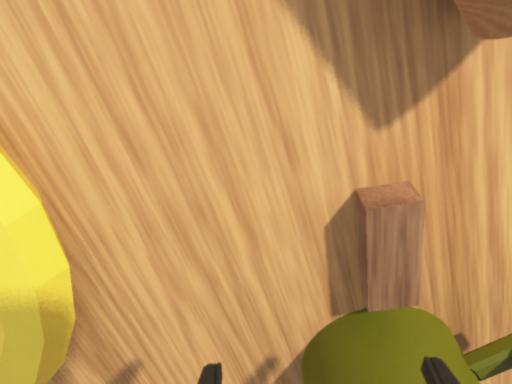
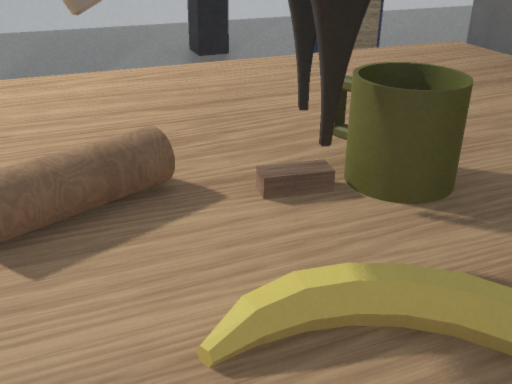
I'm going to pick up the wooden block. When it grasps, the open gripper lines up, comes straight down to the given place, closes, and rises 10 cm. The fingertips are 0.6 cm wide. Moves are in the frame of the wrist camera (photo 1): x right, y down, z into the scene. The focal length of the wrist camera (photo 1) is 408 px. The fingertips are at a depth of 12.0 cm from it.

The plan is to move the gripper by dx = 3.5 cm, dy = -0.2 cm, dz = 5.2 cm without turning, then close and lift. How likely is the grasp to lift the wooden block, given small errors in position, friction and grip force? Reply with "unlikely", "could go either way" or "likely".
could go either way
